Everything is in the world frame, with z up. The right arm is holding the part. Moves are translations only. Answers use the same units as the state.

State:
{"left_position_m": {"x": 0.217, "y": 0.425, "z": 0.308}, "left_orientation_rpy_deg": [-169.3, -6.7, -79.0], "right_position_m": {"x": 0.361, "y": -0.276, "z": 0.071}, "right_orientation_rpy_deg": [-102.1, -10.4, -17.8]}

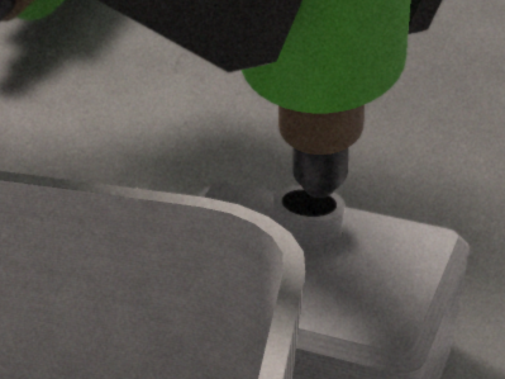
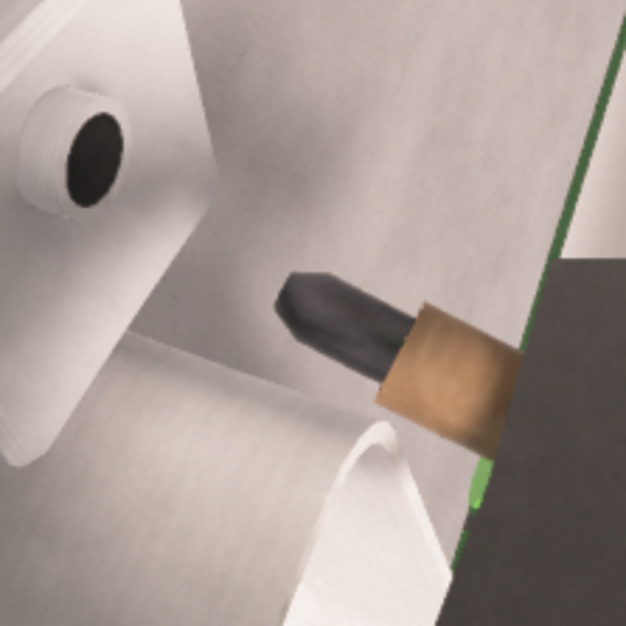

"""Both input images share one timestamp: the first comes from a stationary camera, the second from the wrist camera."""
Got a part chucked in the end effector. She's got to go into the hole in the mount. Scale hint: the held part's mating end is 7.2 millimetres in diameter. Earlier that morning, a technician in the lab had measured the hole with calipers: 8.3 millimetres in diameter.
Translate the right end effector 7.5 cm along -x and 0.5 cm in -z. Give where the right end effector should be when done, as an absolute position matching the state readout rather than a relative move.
{"x": 0.286, "y": -0.276, "z": 0.066}
